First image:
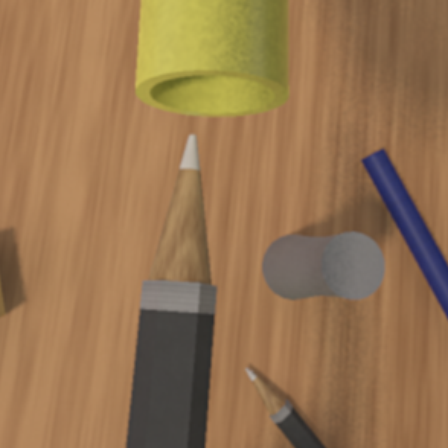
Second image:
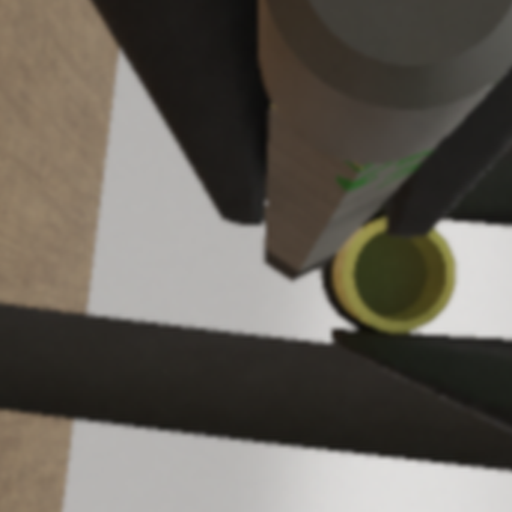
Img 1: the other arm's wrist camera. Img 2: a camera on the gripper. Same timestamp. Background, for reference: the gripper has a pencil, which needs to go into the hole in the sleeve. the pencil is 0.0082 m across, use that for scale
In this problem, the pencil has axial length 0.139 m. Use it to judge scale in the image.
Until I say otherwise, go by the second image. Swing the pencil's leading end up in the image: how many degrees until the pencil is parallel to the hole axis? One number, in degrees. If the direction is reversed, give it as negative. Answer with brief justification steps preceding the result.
Leading end at [291, 255]
50 mm back along its center line: [303, 223]
If it were straight, that would be at [302, 250]
The difference has a component of 26.8 px up in the image
At about 11.09 px/mm, that's 26.8 / 11.09 = 2.4 mm
Its back end leans asin(2.4 / 50) = 3° that way, so its leading end points down in the image
Final answer: 3
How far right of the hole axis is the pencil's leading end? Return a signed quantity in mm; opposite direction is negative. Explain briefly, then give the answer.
Leading end at [291, 255], hole at [400, 274]
Gap along the axis ≈ 0.4 mm
Pushed straight in, it lands at [291, 255]
Its miss has a component of 109.1 px left
Scale that way ≈ 7.76 px/mm
Offset = 109.1 / 7.76 = 14.1 mm
Final answer: -14.1
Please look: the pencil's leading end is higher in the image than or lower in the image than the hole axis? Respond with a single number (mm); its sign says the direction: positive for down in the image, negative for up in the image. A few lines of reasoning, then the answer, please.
Leading end at [291, 255], hole at [400, 274]
Gap along the axis ≈ 0.4 mm
Pushed straight in, it lands at [291, 255]
Its miss has a component of 18.7 px up in the image
Scale that way ≈ 7.87 px/mm
Offset = 18.7 / 7.87 = 2.4 mm
Final answer: -2.4
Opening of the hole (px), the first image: [212, 95]
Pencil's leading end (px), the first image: [192, 135]
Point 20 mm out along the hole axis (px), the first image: [206, 310]
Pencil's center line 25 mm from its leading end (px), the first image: [173, 364]
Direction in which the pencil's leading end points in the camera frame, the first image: [0.07, -0.95, 0.30]
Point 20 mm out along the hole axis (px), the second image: [417, 275]
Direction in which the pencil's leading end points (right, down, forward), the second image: [-0.04, -0.10, 0.99]
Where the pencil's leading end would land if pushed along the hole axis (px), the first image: [193, 131]
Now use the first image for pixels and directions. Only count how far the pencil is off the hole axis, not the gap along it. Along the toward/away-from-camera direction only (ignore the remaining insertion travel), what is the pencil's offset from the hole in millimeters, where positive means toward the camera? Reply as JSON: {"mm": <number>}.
{"mm": -14.1}
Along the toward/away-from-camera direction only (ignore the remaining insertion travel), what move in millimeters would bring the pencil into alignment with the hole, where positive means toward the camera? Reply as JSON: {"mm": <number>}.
{"mm": 14.1}
